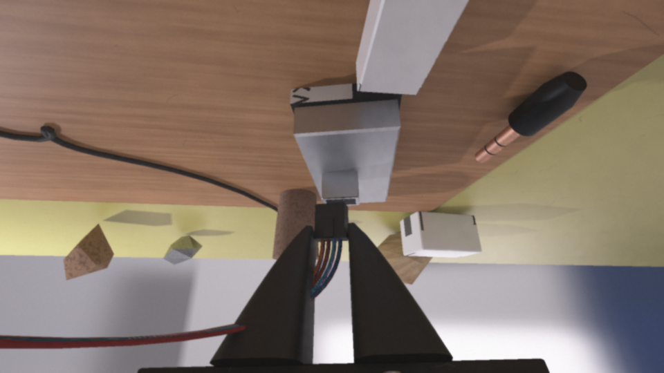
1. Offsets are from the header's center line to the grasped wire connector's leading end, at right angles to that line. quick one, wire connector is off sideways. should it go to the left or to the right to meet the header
to the right

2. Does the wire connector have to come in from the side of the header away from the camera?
No
